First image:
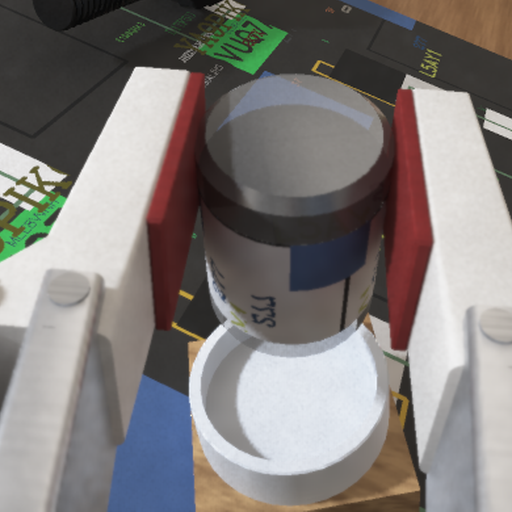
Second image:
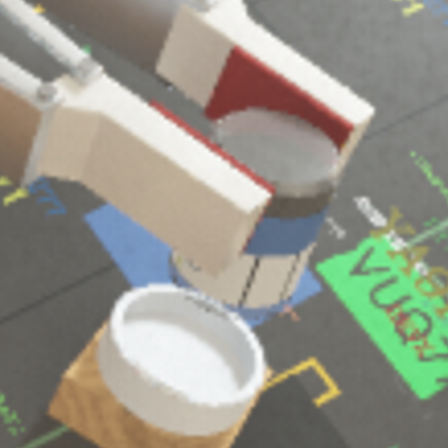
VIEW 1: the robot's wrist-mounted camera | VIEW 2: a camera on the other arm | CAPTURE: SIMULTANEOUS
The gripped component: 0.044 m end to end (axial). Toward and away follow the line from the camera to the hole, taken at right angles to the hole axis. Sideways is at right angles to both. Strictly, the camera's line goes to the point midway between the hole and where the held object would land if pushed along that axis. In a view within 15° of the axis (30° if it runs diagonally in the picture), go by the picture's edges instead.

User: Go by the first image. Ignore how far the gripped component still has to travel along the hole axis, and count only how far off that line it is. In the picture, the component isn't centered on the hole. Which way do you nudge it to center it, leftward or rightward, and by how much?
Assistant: Leftward, 2.8 mm
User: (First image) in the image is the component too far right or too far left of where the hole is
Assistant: too far right
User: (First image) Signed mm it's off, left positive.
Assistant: -2.8 mm
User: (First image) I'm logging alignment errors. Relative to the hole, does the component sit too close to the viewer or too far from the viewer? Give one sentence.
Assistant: It sits too far from the viewer.
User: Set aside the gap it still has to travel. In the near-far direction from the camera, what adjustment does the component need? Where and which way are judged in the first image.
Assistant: Move it nearer the camera.
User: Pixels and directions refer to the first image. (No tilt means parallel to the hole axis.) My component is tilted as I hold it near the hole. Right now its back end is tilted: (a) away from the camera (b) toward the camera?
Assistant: b
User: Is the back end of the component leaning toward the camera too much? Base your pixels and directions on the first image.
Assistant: Yes
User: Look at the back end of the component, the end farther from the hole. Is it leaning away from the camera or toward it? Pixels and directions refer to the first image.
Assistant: Toward it
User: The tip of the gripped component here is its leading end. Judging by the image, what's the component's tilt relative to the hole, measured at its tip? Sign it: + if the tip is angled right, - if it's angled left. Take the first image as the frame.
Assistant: -4°
